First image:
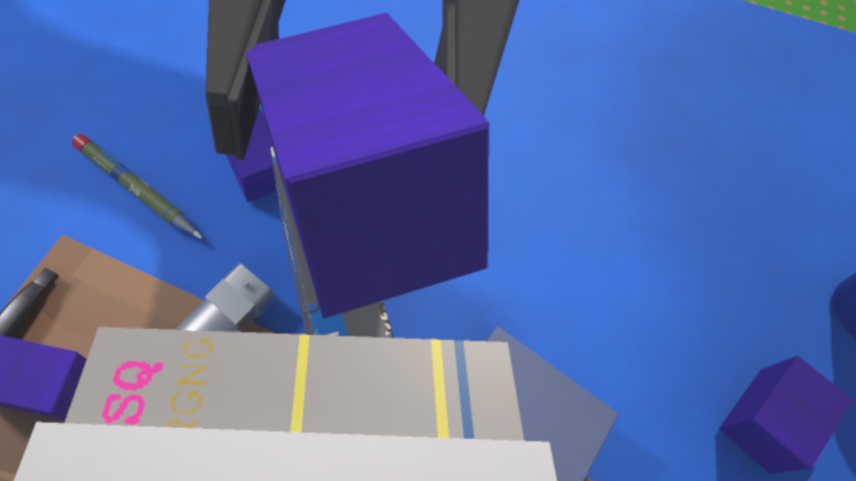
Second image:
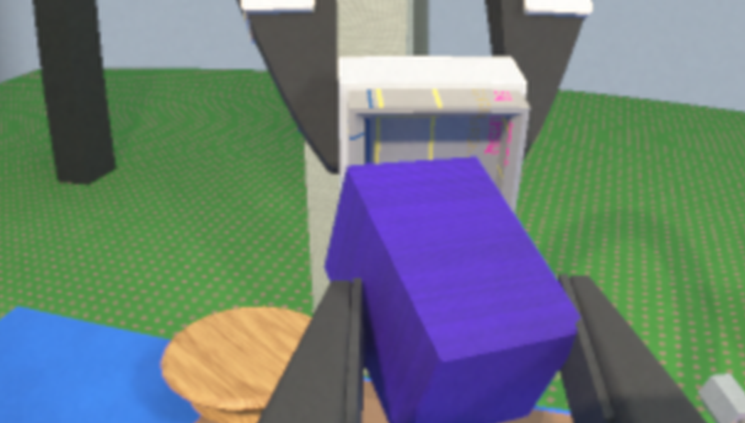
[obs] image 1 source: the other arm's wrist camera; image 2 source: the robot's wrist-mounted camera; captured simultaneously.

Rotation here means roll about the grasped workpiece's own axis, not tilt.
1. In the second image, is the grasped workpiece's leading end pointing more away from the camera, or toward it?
away

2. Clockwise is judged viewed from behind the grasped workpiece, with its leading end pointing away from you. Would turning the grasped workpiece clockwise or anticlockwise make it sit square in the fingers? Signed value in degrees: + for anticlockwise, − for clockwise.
14

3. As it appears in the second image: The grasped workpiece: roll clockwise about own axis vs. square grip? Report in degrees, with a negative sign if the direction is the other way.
14

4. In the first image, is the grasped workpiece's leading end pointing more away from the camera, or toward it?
toward
